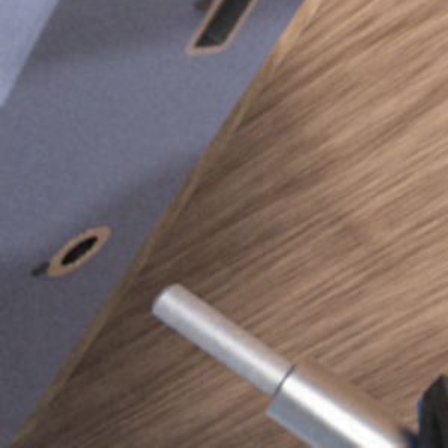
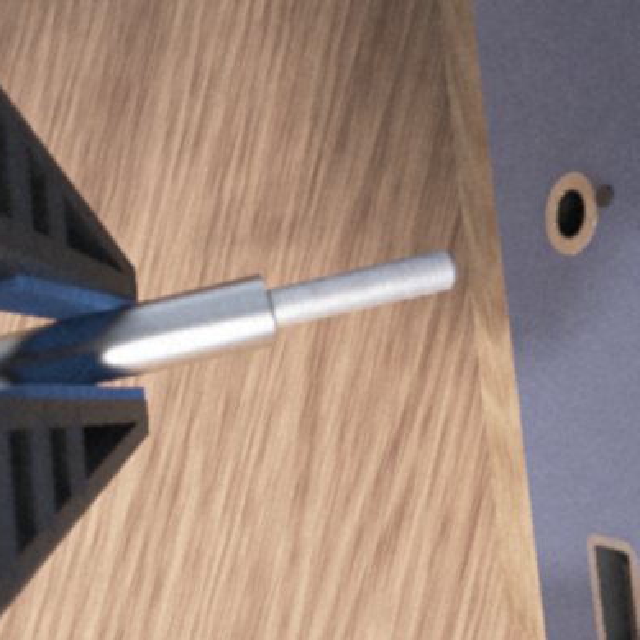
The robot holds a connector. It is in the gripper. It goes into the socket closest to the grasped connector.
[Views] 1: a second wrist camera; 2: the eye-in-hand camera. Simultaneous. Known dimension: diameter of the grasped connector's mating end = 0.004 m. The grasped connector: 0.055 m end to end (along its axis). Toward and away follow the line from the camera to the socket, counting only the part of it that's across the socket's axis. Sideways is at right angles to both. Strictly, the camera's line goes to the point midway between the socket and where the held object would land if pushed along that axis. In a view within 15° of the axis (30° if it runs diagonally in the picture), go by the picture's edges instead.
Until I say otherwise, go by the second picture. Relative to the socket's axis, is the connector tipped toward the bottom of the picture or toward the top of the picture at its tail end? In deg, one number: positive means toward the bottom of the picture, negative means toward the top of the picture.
8
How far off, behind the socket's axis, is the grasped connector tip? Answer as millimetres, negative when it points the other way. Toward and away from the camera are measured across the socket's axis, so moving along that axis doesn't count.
-1
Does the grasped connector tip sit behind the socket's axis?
No
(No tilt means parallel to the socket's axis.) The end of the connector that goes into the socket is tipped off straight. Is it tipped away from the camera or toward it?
toward
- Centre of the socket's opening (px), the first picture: (79, 250)
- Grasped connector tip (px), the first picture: (161, 296)
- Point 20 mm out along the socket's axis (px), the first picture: (193, 365)
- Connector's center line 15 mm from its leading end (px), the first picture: (266, 368)
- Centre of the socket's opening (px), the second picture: (570, 214)
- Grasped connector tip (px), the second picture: (450, 268)
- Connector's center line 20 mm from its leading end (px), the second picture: (246, 314)
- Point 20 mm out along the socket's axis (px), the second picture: (361, 234)
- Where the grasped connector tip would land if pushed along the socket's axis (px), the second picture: (577, 256)
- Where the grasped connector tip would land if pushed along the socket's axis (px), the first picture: (92, 227)
